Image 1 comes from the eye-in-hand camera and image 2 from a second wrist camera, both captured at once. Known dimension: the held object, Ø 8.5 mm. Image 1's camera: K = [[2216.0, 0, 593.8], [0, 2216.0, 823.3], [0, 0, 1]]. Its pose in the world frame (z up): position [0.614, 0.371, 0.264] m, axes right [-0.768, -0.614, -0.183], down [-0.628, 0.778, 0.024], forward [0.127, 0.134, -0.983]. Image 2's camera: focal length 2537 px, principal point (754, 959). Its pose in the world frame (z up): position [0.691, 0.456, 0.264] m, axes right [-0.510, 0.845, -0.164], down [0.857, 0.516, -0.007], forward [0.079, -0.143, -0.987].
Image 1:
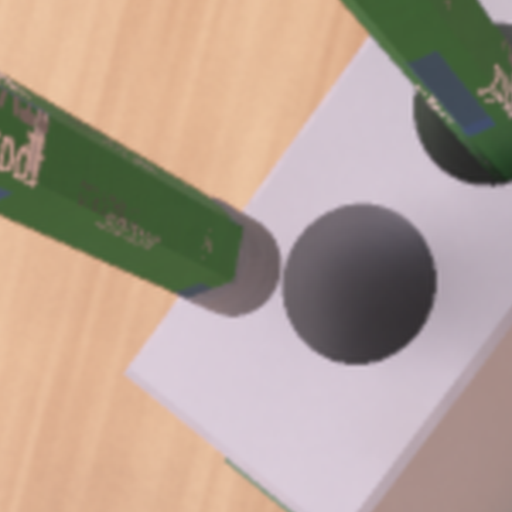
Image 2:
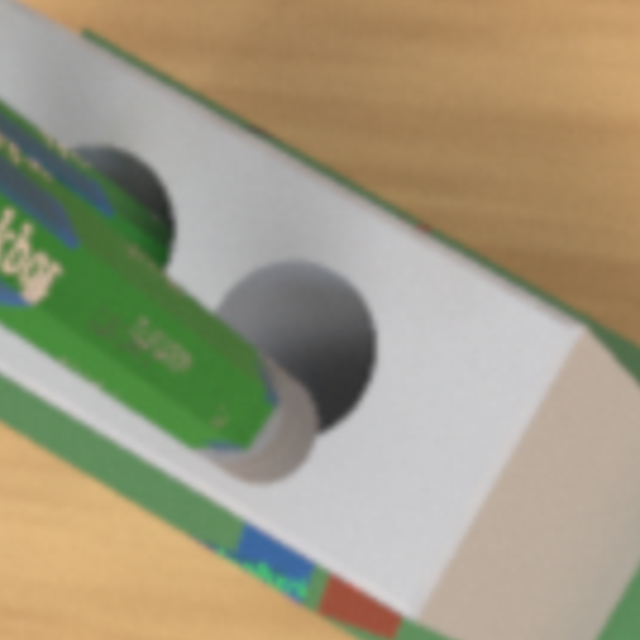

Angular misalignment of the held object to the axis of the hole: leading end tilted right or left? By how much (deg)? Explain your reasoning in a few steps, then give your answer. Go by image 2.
Leading end at (266, 430)
30 mm back along its center line: (118, 321)
If it were straight, that would be at (96, 329)
The difference has a component of 21.7 px right
At about 15.15 px/mm, that's 21.7 / 15.15 = 1.4 mm
Its tail end leans asin(1.4 / 30) = 3° that way, so its leading end points left
So: 3° left
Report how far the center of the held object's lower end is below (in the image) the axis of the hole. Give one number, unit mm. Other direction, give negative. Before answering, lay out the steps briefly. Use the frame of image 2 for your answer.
Leading end at (266, 430), hole at (290, 351)
Gap along the axis ≈ 8.5 mm
Pushed straight in, it lands at (304, 454)
Its miss has a component of 103.4 px down in the image
Scale that way ≈ 12.89 px/mm
Offset = 103.4 / 12.89 = 8.0 mm
So: +8.0
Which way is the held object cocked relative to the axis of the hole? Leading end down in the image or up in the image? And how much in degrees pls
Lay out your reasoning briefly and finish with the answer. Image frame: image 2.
Leading end at (266, 430)
30 mm back along its center line: (118, 321)
If it were straight, that would be at (96, 329)
The difference has a component of 6.8 px up in the image
At about 15.99 px/mm, that's 6.8 / 15.99 = 0.4 mm
Its tail end leans asin(0.4 / 30) = 1° that way, so its leading end points down in the image
So: 1° down
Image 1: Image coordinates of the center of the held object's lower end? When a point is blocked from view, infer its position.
(237, 267)
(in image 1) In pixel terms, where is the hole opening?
(358, 284)
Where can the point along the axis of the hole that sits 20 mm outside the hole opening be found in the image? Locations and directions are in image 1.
(285, 229)
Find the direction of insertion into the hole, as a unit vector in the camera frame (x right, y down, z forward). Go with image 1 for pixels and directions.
[0.18, -0.02, 0.98]
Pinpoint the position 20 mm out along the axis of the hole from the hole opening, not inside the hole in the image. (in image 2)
(191, 281)
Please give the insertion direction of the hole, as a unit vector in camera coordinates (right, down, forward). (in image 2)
[0.16, 0.01, 0.99]
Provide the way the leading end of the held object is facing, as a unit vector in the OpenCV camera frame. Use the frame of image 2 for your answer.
[0.12, 0.02, 0.99]
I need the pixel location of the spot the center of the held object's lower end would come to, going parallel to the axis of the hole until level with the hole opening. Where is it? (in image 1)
(270, 289)
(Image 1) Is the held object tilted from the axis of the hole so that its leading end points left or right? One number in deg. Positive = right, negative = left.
0
